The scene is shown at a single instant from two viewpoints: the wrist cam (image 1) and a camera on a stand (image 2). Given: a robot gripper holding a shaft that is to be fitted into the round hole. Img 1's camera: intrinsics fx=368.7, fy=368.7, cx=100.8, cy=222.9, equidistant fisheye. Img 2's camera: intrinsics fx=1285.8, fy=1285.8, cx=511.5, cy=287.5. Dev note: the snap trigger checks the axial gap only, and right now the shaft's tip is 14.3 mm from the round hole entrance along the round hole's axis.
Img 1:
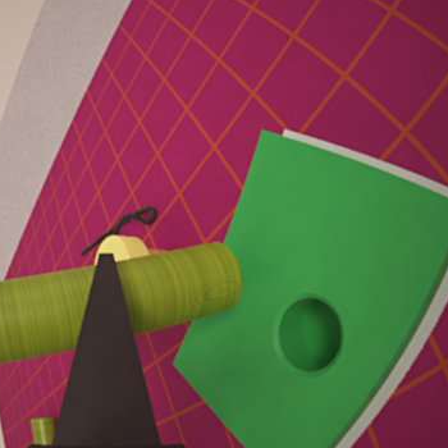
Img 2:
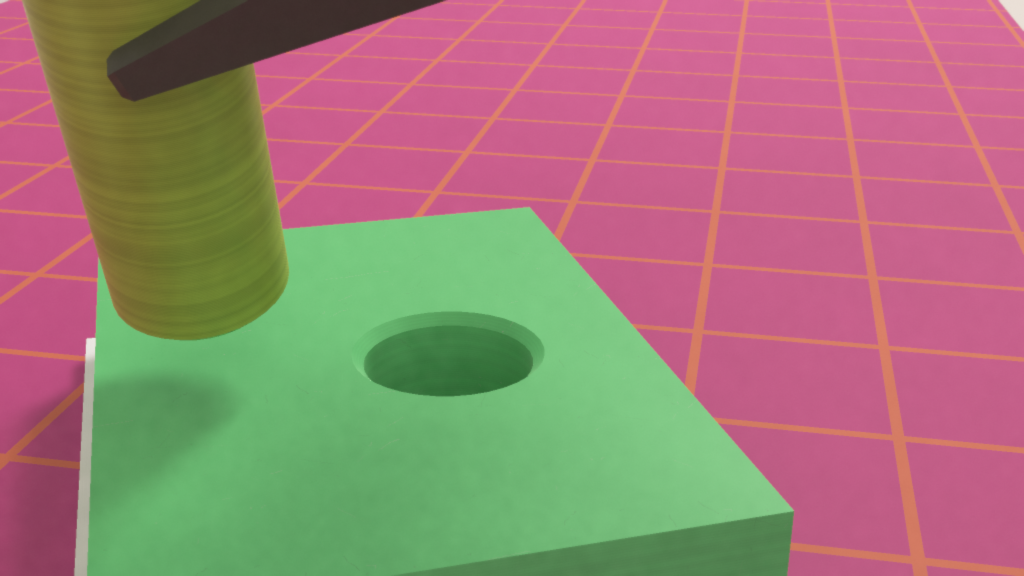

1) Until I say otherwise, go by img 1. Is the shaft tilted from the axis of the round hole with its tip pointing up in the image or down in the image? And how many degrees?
up, 10°

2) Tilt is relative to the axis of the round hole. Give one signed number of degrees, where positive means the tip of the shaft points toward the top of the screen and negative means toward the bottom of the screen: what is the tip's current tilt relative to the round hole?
10

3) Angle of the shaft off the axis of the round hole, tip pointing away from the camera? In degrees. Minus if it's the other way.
-15

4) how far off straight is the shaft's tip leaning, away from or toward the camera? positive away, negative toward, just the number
-15°

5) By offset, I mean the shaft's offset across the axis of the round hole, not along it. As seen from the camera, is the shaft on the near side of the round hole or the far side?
far

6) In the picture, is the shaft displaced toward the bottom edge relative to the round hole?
No

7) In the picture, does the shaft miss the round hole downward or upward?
It misses upward in the picture.

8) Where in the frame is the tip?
[224, 275]

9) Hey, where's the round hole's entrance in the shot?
[306, 335]

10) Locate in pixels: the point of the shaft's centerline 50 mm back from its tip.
[114, 300]

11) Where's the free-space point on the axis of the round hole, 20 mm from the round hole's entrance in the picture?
[279, 343]

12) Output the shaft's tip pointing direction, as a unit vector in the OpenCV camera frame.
[0.95, -0.14, 0.27]

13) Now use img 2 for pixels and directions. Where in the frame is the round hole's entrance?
[448, 351]

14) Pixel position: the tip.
[203, 288]

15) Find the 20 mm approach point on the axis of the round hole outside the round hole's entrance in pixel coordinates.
[446, 245]

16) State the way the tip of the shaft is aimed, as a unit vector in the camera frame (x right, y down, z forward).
[0.02, 0.75, 0.66]

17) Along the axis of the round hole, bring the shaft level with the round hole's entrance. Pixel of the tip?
[210, 364]

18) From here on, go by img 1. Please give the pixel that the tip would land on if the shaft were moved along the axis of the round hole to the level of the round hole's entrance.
[245, 274]

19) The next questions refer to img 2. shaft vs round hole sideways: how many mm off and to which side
41.3 mm, left

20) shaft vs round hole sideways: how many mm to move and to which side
41.3 mm, right

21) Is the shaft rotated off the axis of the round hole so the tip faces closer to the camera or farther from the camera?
farther

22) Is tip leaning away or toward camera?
away
